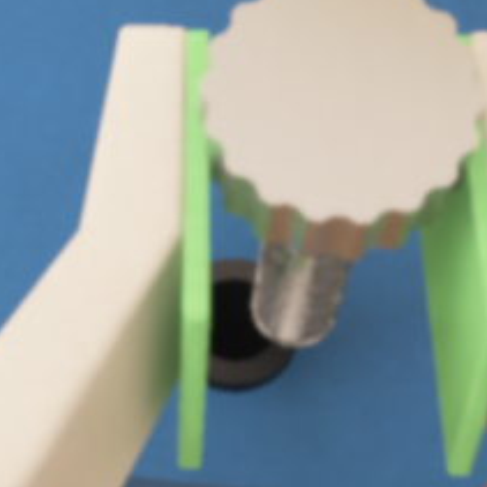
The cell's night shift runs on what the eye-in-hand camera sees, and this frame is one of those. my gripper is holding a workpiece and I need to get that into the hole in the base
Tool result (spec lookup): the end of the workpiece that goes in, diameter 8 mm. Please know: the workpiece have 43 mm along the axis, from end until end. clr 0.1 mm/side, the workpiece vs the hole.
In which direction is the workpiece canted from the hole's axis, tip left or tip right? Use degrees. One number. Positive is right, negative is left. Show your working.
Tip at (294, 307)
30 mm back along its center line: (324, 171)
If it were straight, that would be at (327, 170)
The difference has a component of 2.6 px left
At about 13.46 px/mm, that's 2.6 / 13.46 = 0.2 mm
Its upper end leans asin(0.2 / 30) = 0° that way
=> 0
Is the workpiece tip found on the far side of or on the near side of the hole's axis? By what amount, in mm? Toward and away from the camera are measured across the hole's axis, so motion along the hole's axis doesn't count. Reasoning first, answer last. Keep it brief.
Tip at (294, 307), hole at (234, 319)
Gap along the axis ≈ 1.1 mm
Pushed straight in, it lands at (293, 311)
Its miss has a component of 19.1 px to the far side
Scale that way ≈ 10.08 px/mm
Offset = 19.1 / 10.08 = 1.9 mm
=> 1.9 mm to the far side
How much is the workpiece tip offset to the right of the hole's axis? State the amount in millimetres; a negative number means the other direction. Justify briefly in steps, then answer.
Tip at (294, 307), hole at (234, 319)
Gap along the axis ≈ 1.1 mm
Pushed straight in, it lands at (293, 311)
Its miss has a component of 56.6 px right
Scale that way ≈ 10.78 px/mm
Offset = 56.6 / 10.78 = 5.3 mm
=> +5.3
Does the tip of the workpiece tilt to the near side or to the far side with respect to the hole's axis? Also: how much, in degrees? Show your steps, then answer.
If it were straight, the workpiece would be seen about 21° from end-on
It's seen about 20° from end-on
Its upper end leans 21 - 20 = 1° to the near side, so its tip points to the far side
=> 1° to the far side
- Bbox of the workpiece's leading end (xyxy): [253, 269, 335, 346]
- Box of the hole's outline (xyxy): [190, 278, 278, 361]
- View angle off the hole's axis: 20°
